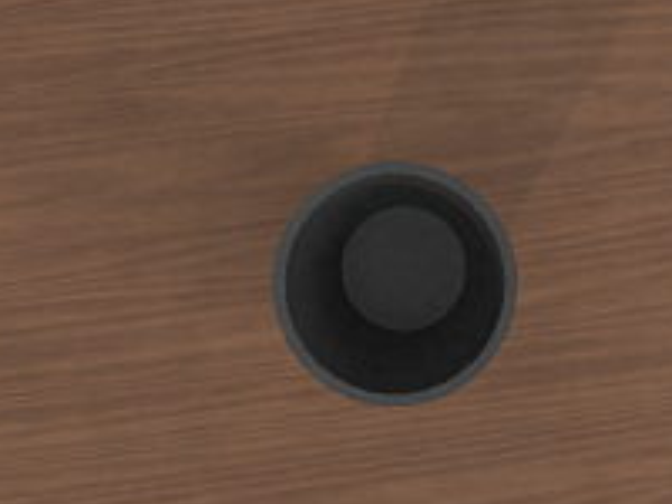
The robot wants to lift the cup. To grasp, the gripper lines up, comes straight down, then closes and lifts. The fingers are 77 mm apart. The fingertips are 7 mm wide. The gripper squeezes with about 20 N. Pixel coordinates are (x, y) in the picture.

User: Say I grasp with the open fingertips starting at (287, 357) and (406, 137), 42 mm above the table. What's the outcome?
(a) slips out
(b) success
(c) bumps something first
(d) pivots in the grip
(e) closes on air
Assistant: b
